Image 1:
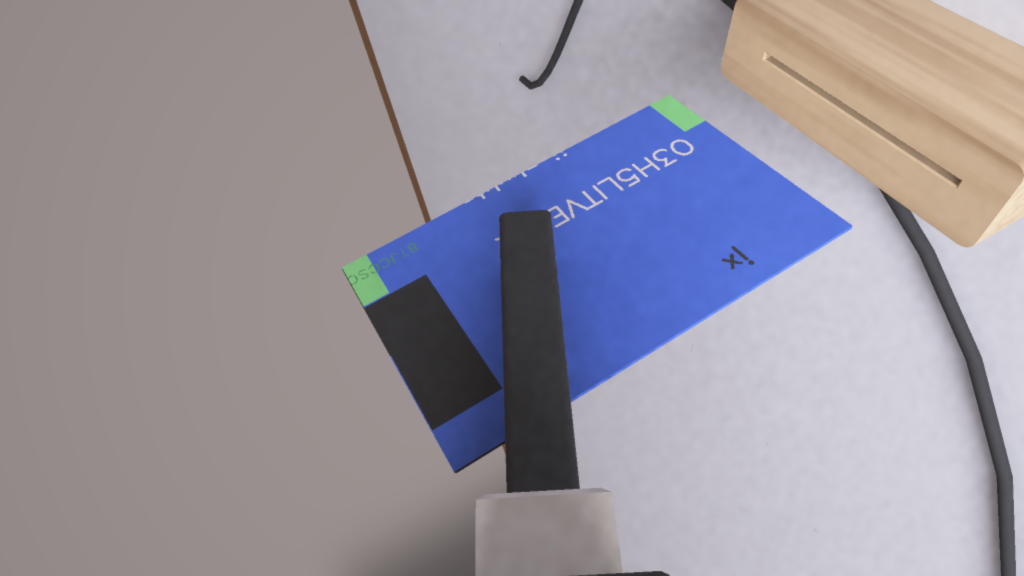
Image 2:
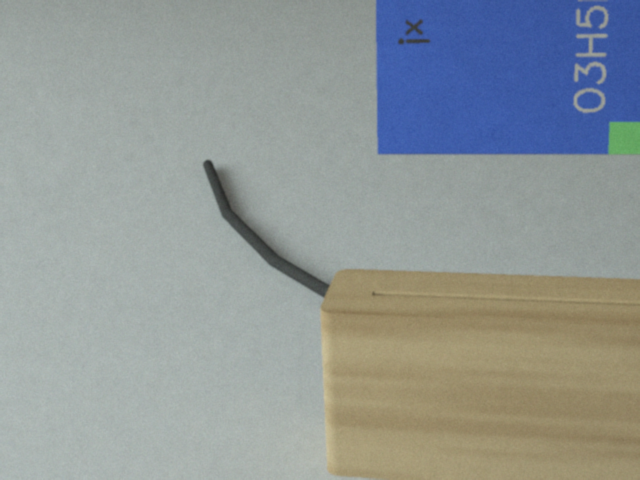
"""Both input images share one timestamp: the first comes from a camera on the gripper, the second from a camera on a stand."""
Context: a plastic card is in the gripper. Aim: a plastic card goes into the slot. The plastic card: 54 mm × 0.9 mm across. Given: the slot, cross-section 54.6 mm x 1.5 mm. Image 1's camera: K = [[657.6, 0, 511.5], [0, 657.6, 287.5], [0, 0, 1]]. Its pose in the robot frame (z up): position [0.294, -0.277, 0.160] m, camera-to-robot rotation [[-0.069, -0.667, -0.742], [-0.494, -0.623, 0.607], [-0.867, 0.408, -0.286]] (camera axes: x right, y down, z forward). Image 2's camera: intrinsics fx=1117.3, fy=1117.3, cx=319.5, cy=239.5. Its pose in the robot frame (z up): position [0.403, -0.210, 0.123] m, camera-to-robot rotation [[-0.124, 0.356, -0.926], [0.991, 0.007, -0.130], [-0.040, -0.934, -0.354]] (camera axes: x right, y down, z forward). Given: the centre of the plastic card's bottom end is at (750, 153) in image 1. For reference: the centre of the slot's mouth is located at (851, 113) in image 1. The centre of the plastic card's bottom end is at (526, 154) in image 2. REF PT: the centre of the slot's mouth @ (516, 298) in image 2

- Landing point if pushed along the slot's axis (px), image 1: (847, 109)
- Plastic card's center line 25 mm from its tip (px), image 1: (655, 208)
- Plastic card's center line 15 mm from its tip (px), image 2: (528, 70)

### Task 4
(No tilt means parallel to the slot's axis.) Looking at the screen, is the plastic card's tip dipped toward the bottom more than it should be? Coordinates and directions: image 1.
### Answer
No

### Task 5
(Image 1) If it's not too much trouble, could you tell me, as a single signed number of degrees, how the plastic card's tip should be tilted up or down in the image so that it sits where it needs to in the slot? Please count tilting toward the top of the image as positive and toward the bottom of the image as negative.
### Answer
-4°
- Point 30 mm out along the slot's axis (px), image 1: (749, 160)
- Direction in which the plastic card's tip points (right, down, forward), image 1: [0.85, -0.48, 0.19]
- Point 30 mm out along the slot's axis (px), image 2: (520, 146)

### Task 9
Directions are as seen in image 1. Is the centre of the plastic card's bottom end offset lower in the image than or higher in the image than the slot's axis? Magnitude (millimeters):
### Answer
1.2 mm higher
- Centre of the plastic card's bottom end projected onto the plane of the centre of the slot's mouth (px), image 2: (523, 299)

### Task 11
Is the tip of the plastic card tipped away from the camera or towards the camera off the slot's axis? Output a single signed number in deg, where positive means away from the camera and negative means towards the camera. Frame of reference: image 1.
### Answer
-5

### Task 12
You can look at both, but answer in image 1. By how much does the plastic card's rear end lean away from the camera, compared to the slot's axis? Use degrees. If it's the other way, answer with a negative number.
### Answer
+5
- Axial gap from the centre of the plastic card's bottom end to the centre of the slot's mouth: 28.7 mm

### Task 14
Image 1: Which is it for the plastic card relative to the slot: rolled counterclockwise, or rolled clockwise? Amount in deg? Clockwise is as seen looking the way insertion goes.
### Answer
3 degrees counterclockwise

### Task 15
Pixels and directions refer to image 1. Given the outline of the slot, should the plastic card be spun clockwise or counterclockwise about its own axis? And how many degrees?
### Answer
3 degrees clockwise
